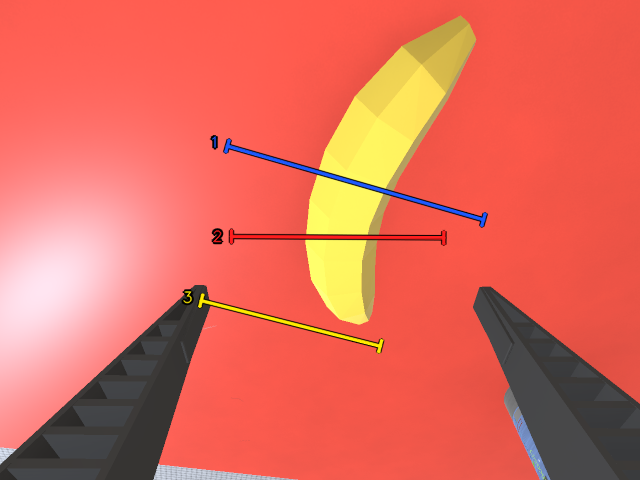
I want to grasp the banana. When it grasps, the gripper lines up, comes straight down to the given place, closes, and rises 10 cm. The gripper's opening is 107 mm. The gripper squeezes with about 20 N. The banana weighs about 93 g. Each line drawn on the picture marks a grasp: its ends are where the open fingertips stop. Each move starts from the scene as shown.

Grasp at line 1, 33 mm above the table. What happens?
The fingers miss it, and close on air.

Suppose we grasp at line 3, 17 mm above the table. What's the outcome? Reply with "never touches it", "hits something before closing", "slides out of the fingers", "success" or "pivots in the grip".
never touches it
